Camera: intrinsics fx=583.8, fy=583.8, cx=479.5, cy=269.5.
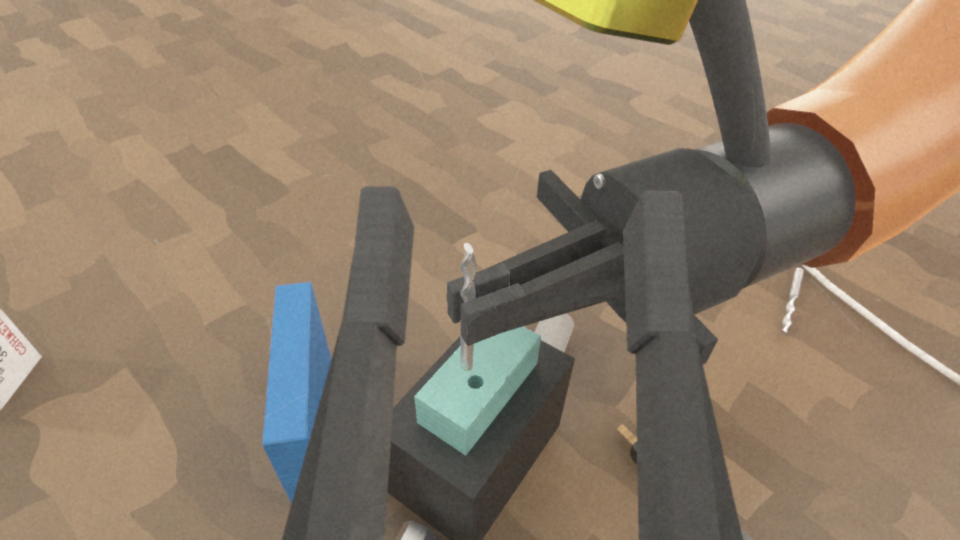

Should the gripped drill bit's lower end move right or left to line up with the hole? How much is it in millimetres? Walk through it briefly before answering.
Bottom at [467, 366], hole at [475, 381]
Gap along the axis ≈ 11.4 mm
Pushed straight in, it lands at [466, 385]
Its miss has a component of 8.7 px left
Scale that way ≈ 2.78 px/mm
Offset = 8.7 / 2.78 = 3.1 mm
Final answer: 3.1 mm right
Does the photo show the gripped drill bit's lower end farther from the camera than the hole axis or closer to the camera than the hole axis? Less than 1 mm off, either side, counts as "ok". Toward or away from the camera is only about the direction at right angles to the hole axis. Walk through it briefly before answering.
Bottom at [467, 366], hole at [475, 381]
Gap along the axis ≈ 11.4 mm
Pushed straight in, it lands at [466, 385]
Its miss has a component of 3.9 px closer to the camera
Scale that way ≈ 2.36 px/mm
Offset = 3.9 / 2.36 = 1.7 mm
Final answer: closer
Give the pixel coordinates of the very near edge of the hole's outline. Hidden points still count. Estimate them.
[475, 388]
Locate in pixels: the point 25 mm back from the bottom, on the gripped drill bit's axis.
[467, 319]
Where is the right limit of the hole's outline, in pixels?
[483, 381]
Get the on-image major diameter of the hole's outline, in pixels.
16
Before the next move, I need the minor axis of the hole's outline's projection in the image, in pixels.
13
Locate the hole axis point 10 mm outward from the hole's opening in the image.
[476, 365]
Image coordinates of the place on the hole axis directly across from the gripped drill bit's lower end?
[476, 362]
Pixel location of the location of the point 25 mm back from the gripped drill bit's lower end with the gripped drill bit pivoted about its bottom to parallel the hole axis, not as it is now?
[467, 319]
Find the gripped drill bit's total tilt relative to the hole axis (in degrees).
0
